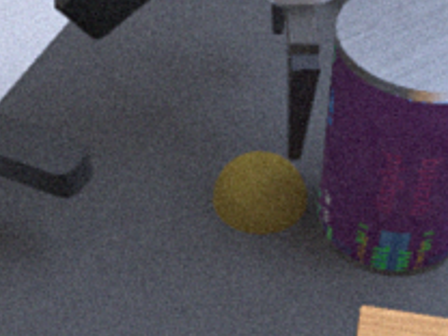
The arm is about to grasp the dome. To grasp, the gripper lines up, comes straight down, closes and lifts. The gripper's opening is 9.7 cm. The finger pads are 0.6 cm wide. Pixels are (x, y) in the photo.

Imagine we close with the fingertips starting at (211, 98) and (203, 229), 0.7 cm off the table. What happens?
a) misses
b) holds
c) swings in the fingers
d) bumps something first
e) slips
a
